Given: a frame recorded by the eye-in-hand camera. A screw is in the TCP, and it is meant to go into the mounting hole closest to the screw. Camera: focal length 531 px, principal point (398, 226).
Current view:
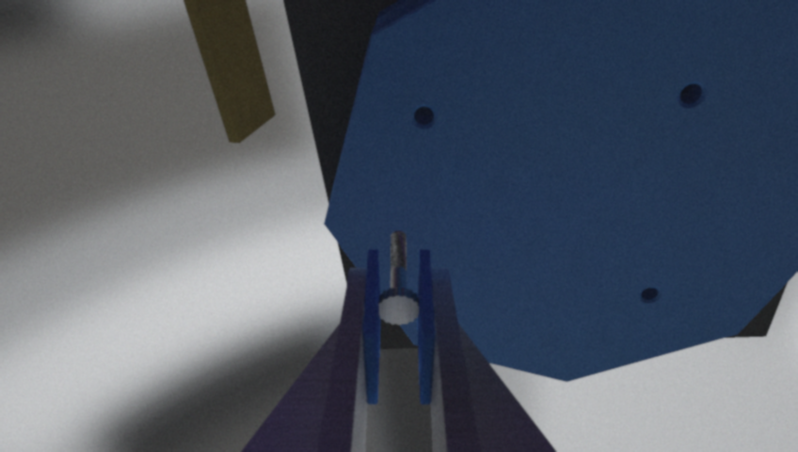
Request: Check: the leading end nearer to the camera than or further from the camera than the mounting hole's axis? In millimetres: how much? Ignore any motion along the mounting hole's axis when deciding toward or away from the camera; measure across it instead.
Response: 16 mm further

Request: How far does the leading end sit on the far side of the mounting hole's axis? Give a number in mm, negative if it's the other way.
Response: 16

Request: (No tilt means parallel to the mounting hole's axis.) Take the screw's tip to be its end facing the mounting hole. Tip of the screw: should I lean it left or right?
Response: Right.

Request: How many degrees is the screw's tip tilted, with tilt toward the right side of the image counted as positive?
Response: -3.6°

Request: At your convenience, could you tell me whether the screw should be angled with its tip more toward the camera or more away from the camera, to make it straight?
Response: Away

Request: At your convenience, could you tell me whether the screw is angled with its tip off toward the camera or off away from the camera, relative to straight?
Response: Toward

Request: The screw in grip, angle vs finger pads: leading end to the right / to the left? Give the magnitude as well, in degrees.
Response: 0.0 degrees
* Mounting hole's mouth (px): (423, 117)
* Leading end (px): (398, 235)
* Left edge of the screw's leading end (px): (390, 235)
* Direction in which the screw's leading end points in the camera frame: [0.00, -0.63, 0.77]
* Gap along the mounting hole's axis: 20 mm
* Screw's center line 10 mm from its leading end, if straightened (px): (395, 268)
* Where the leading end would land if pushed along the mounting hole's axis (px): (403, 183)
